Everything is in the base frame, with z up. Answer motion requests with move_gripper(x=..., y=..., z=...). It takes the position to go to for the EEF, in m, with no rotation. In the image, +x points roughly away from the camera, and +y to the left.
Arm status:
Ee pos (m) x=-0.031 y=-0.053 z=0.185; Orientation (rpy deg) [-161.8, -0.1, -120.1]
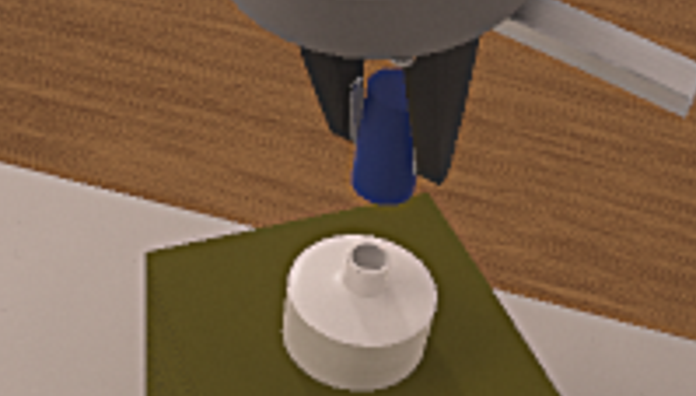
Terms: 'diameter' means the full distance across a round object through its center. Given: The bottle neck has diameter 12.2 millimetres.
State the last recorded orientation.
[-161.8, -0.1, -120.1]
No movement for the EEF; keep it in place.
move_gripper(x=-0.031, y=-0.053, z=0.185)
